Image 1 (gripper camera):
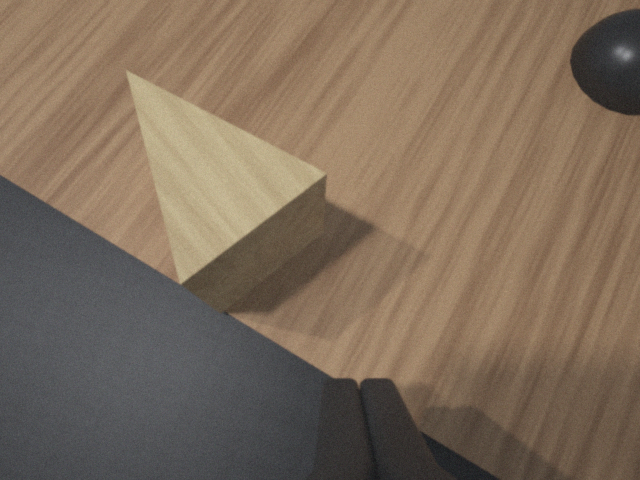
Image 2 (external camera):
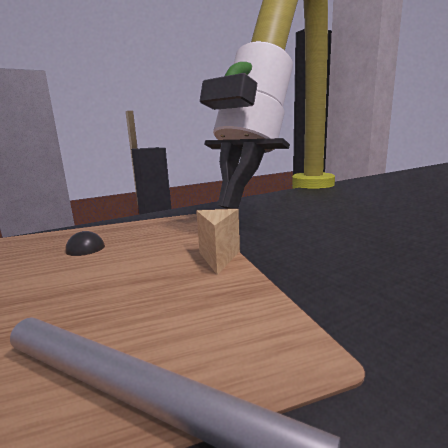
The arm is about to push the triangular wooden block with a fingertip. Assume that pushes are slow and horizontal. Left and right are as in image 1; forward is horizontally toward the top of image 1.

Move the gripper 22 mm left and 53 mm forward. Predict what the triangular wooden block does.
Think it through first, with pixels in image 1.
The push goes from (358, 422) to (267, 196).
In image 1, it goes mostly up.
The center of mass is at (227, 205). Projected to the push's height, it's at (218, 187).
The push's line passes right of the center of mass.
Pushing up, right of the center of mass, turns it counterclockwise.
Answer: It slides, and turns counterclockwise by about 25° (seen from above).
